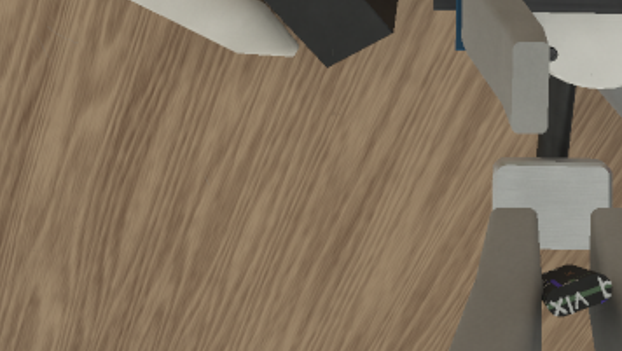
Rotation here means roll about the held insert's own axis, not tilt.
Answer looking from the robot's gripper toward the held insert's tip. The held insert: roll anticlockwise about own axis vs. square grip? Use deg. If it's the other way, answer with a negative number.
+20
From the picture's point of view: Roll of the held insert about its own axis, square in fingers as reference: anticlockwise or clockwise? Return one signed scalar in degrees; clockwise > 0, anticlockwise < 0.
-20
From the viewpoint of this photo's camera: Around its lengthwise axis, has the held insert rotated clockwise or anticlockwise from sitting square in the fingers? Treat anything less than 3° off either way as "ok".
anticlockwise
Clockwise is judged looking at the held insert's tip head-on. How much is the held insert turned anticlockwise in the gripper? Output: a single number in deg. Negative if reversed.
-20
